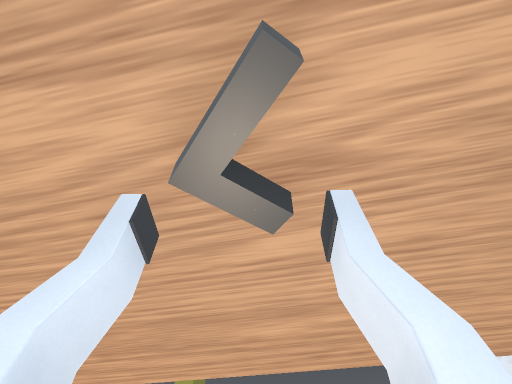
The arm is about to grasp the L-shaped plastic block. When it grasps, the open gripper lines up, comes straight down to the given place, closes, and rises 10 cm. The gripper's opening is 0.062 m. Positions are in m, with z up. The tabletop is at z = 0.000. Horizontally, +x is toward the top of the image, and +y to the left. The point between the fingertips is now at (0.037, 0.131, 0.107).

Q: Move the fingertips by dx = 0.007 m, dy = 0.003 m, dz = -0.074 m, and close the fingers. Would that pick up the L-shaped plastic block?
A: No.

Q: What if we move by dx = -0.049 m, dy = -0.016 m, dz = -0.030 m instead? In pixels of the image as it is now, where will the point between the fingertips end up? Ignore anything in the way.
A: (274, 244)

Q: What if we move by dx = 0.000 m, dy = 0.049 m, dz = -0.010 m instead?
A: (113, 195)

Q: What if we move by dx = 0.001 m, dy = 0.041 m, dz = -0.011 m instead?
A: (135, 193)

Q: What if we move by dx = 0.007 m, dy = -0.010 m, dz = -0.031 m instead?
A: (264, 152)
